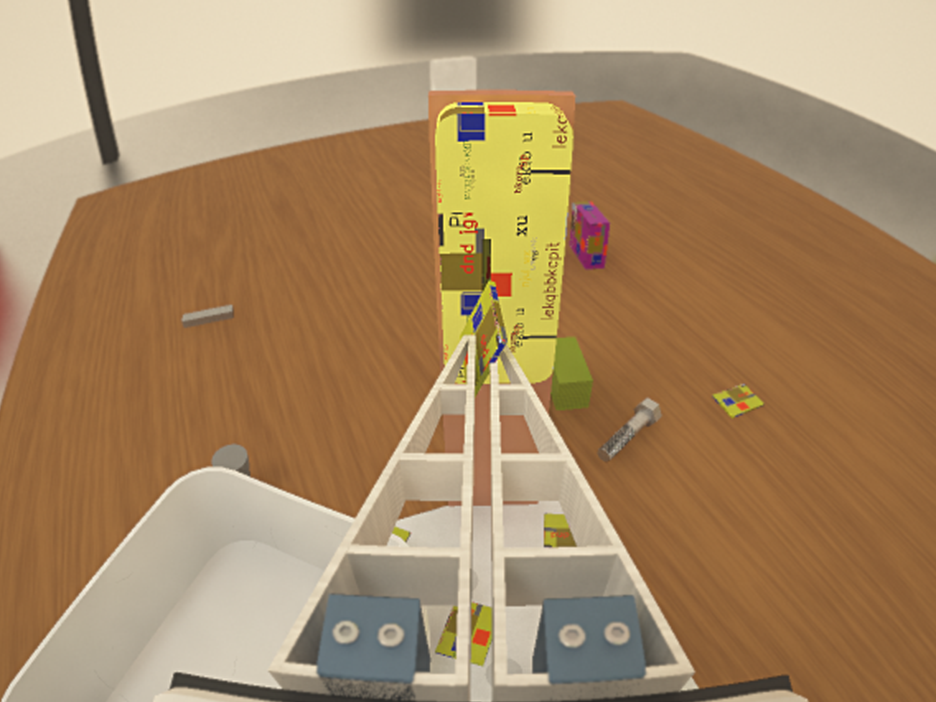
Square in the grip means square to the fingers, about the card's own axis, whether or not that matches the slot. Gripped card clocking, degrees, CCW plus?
-24°

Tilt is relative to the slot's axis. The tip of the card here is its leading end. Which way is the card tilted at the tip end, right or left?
Left

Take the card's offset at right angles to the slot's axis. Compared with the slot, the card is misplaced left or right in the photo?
Left

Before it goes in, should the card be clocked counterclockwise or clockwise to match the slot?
counterclockwise

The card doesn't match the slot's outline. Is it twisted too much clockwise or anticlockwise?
clockwise

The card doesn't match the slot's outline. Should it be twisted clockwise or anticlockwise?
anticlockwise
